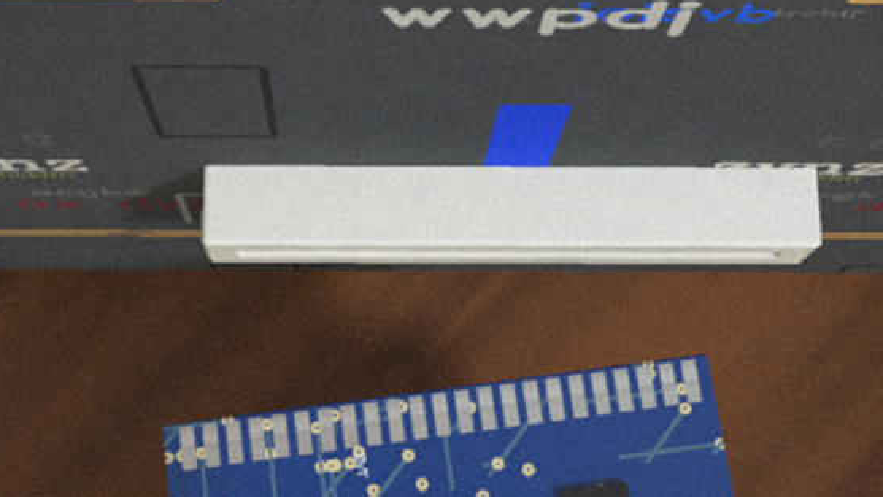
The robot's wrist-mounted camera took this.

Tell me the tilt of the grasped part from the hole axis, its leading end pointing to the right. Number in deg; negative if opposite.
-8
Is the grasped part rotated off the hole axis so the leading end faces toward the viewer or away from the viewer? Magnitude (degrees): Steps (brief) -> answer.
If it were straight, the grasped part would be seen about 82° from end-on
It's seen about 83° from end-on
Its back end leans 83 - 82 = 1° away from the viewer, so its leading end points toward the viewer
So: toward, 1 deg
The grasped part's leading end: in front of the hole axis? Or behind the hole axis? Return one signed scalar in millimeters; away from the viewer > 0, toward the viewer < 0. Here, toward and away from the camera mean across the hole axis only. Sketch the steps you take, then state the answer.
Leading end at (436, 390), hole at (509, 254)
Gap along the axis ≈ 12.1 mm
Pushed straight in, it lands at (435, 254)
Its miss has a component of 1.0 px toward the viewer
Scale that way ≈ 2.31 px/mm
Offset = 1.0 / 2.31 = 0.4 mm
So: -0.4
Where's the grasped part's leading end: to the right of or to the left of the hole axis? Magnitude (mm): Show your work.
Leading end at (436, 390), hole at (509, 254)
Gap along the axis ≈ 12.1 mm
Pushed straight in, it lands at (435, 254)
Its miss has a component of 74.1 px to the left
Scale that way ≈ 11.18 px/mm
Offset = 74.1 / 11.18 = 6.6 mm
So: left, 6.6 mm
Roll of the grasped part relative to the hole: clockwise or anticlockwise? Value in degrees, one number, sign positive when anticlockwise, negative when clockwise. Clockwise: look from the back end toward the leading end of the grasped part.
1
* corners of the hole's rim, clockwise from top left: (241, 251), (777, 253), (772, 257), (242, 255)
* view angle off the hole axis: 78 deg
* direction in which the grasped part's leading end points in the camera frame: [-0.13, -0.94, 0.30]
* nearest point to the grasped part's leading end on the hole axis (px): (512, 390)
